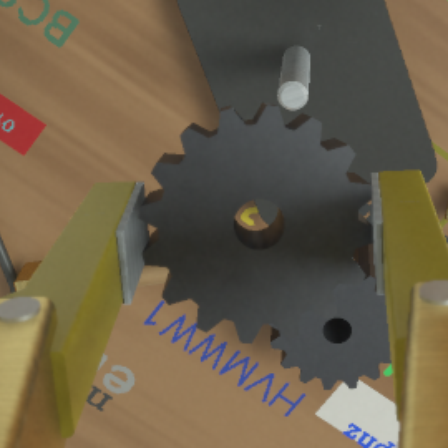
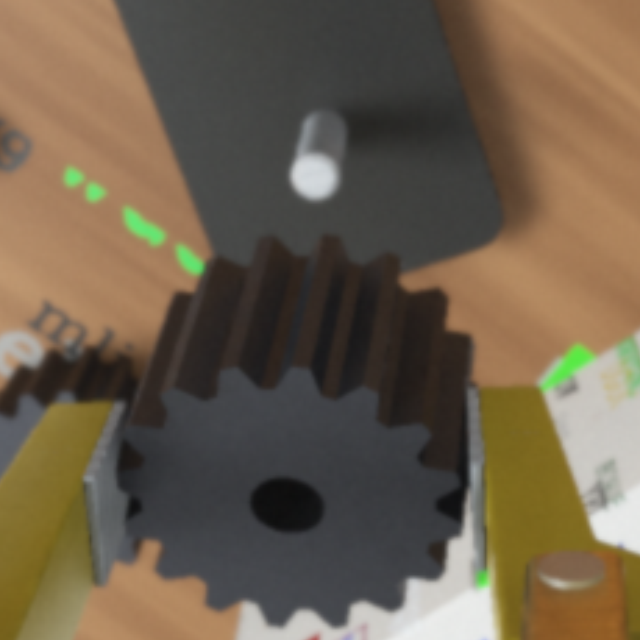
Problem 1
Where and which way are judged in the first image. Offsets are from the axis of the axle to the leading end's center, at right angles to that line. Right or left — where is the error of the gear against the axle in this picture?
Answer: Left

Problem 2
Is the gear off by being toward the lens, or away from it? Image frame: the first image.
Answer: Toward the lens, 2.1 mm.

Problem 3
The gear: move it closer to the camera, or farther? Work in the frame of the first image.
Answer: Farther

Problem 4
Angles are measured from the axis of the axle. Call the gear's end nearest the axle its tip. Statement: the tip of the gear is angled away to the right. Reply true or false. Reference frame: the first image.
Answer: false

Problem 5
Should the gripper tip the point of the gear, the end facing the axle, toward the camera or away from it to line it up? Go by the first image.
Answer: Toward the camera
